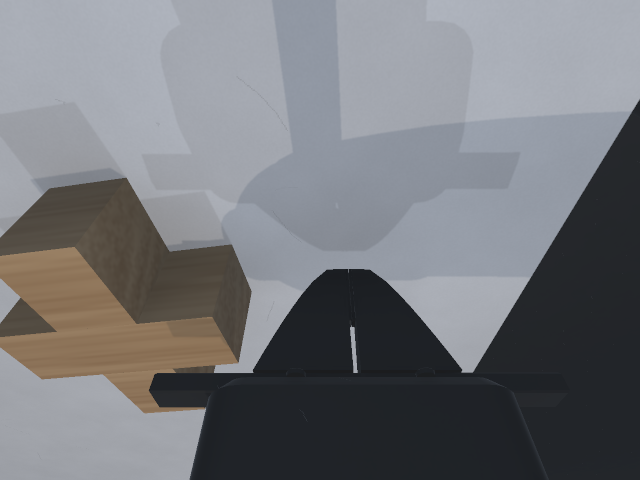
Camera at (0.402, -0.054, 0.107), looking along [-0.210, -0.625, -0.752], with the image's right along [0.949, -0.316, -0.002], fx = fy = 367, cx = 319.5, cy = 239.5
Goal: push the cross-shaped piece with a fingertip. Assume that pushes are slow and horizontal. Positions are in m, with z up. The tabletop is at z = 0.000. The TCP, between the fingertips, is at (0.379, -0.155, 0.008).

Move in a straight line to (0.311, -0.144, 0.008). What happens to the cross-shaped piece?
It slides along with almost no turn.

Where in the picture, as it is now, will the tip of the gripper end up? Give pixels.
(180, 289)

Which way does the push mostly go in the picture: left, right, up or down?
left

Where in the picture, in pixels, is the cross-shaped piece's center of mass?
(136, 312)

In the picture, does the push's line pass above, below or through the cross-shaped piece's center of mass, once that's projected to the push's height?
Through it
